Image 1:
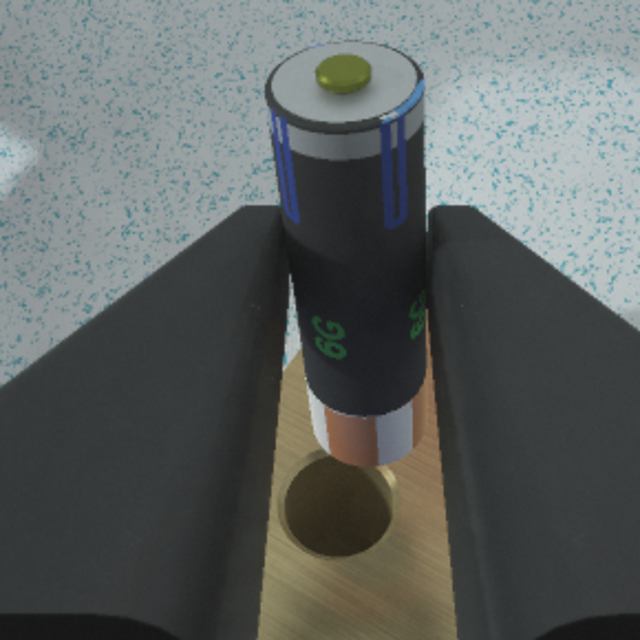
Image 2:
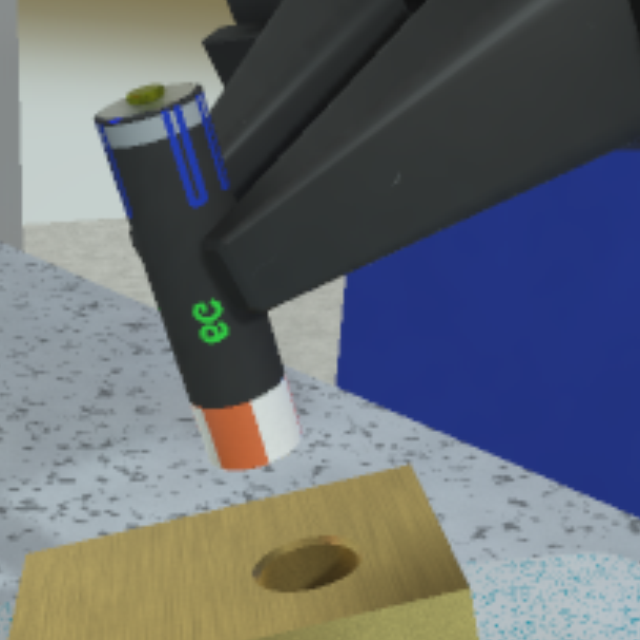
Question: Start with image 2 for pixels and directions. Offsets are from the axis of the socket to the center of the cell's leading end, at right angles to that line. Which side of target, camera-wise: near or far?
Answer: Far.
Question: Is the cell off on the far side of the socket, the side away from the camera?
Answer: Yes
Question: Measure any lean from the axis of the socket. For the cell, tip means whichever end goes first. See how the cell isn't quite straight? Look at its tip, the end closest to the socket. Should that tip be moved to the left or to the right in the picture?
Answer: Left
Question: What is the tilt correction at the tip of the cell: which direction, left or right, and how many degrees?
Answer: Left, 3°
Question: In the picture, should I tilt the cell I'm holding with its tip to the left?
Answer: Yes
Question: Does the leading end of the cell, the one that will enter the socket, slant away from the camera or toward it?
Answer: away
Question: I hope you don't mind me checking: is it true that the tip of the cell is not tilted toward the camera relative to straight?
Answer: Yes
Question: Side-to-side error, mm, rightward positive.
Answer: -3.5 mm
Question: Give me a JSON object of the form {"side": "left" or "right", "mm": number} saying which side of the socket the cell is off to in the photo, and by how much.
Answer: {"side": "left", "mm": 3.5}
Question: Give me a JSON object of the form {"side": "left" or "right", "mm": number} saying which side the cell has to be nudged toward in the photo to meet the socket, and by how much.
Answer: {"side": "right", "mm": 3.5}
